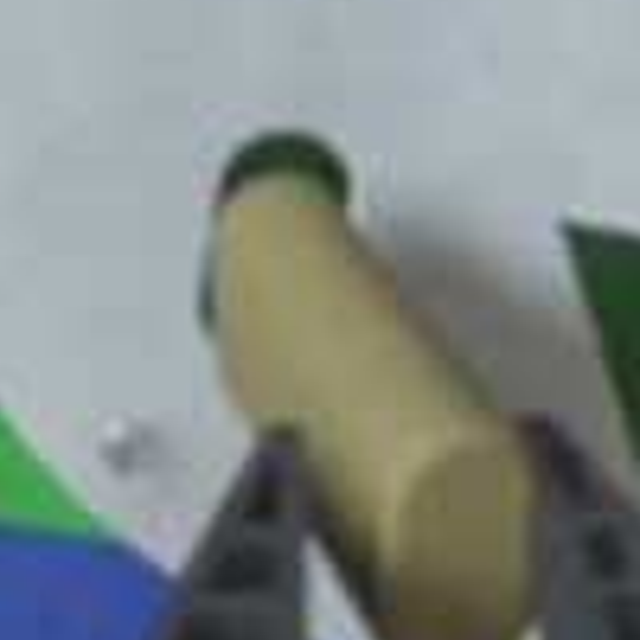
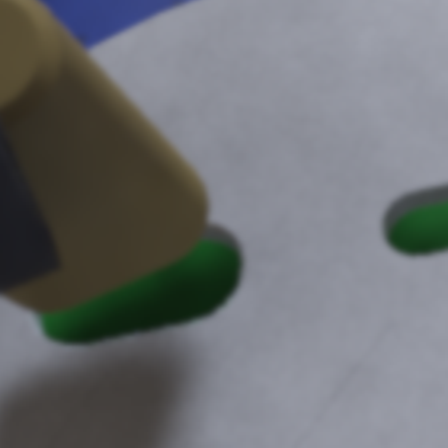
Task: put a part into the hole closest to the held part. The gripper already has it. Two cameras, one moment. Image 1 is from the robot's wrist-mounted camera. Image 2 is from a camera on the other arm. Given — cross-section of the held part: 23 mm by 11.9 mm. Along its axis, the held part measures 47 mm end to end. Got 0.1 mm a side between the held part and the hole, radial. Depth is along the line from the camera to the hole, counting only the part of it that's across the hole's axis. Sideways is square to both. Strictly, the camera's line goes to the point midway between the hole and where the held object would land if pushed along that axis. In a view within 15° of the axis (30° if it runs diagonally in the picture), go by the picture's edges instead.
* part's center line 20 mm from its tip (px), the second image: [36, 181]
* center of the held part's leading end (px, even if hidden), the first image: [275, 291]
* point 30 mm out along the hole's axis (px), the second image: [31, 118]
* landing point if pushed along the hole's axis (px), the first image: [276, 252]
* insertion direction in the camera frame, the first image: [0.05, -0.46, 0.88]
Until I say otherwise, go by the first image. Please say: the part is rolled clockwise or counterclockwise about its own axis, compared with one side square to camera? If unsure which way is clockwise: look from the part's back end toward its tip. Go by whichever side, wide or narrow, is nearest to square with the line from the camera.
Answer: clockwise
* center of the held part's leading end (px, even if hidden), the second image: [105, 235]
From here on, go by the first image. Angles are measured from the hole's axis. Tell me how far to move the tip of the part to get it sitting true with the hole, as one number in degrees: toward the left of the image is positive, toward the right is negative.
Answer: -18°
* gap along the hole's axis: 9.6 mm
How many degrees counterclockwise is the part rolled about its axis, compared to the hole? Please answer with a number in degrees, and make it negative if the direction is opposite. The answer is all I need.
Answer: 12
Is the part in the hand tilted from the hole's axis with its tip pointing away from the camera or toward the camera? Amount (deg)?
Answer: toward, 3 deg
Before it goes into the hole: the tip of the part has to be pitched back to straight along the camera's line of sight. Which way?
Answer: Away from the lens
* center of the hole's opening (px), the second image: [135, 283]
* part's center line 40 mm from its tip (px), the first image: [432, 522]
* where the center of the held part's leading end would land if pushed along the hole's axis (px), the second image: [134, 282]
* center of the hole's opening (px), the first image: [277, 252]
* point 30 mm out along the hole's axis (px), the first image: [271, 389]
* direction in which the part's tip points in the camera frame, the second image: [0.11, 0.23, 0.97]
